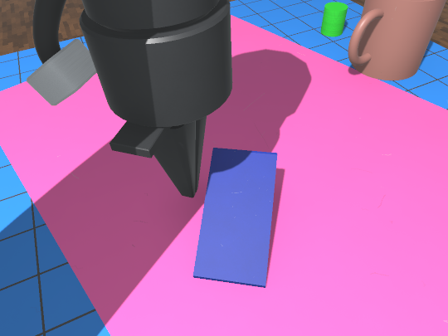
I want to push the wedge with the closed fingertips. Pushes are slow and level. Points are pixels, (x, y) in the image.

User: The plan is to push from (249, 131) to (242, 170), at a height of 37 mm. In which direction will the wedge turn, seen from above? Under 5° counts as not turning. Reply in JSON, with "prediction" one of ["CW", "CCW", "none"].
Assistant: {"prediction": "none"}
